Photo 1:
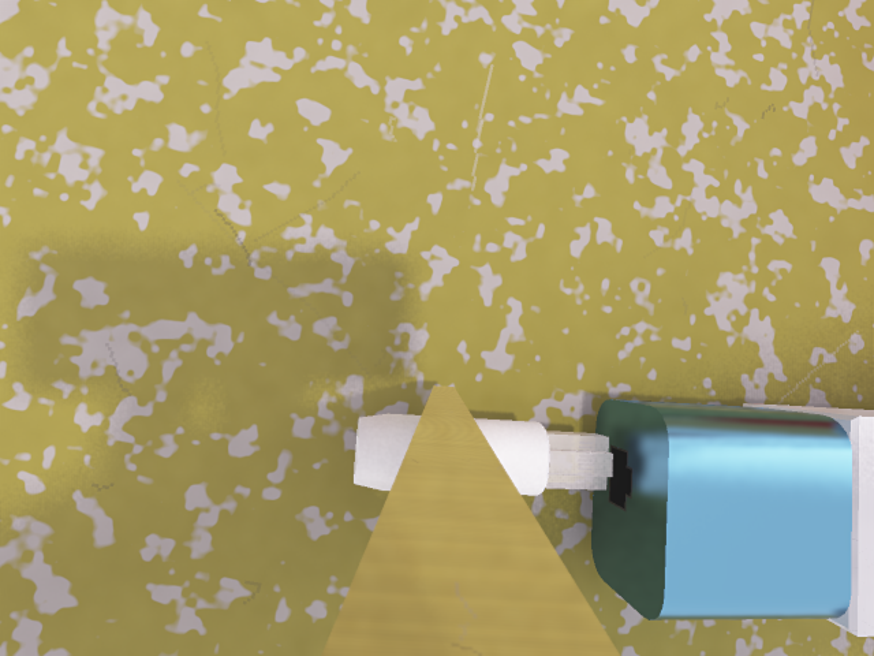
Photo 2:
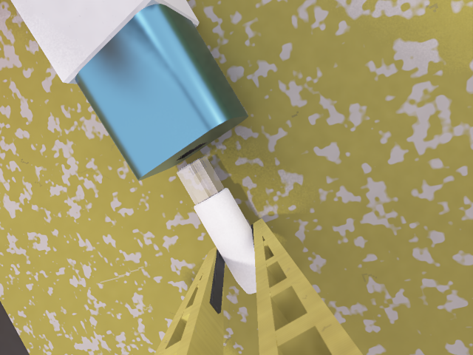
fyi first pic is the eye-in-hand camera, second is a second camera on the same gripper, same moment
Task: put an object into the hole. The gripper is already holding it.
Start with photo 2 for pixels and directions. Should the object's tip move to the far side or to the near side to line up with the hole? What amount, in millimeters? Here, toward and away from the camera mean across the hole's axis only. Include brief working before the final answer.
Photo 2: leading end at (191, 163), hole at (191, 151)
Photo 1: leading end at (601, 460), hole at (618, 477)
Let g be the gap along the axis, d the offset away from photo 2's camera, and s the offset to the right in photo 2
s ≈ -2.8 mm
In photo 2 it looks 4.1 mm out along the axis: 0.99 g + 0.1 d = 4.1
In photo 1 it looks -3.4 mm across the axis (down is positive): -0.63 d + 0.78 s = -3.4
Solving: g = 3.9 mm, d = 1.9 mm
Answer: Near side, 1.9 mm
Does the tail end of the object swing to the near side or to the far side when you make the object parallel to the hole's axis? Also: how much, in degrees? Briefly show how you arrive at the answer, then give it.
Leading end at (191, 163)
50 mm back along its center line: (254, 272)
If it were straight, that would be at (256, 269)
The difference has a component of 1.1 px to the near side
At about 0.9 px/mm, that's 1.1 / 0.9 = 1.2 mm
Its tail end leans asin(1.2 / 50) = 1° that way, so its leading end points to the far side
Answer: Far side, 1°
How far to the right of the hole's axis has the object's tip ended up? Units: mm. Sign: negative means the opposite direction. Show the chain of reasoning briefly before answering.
Leading end at (191, 163), hole at (191, 151)
Gap along the axis ≈ 3.9 mm
Pushed straight in, it lands at (185, 155)
Its miss has a component of 7.2 px left
Scale that way ≈ 2.57 px/mm
Offset = 7.2 / 2.57 = 2.8 mm
Answer: -2.8
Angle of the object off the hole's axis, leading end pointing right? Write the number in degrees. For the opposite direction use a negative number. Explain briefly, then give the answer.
Leading end at (191, 163)
50 mm back along its center line: (254, 272)
If it were straight, that would be at (256, 269)
The difference has a component of 3.3 px left
At about 2.51 px/mm, that's 3.3 / 2.51 = 1.3 mm
Its tail end leans asin(1.3 / 50) = 1° that way, so its leading end points right
Answer: 1
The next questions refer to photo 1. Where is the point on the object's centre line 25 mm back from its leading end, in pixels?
(495, 456)
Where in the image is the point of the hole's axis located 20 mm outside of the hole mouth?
(533, 474)
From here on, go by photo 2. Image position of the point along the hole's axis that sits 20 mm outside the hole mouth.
(218, 195)
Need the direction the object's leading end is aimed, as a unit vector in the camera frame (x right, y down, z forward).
[-0.50, -0.87, -0.03]
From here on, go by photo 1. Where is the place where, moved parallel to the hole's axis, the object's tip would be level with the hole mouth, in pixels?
(617, 461)
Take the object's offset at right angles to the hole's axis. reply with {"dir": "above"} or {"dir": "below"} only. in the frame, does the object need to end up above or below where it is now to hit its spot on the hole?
{"dir": "below"}
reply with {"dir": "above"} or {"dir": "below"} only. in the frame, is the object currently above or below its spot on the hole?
{"dir": "above"}
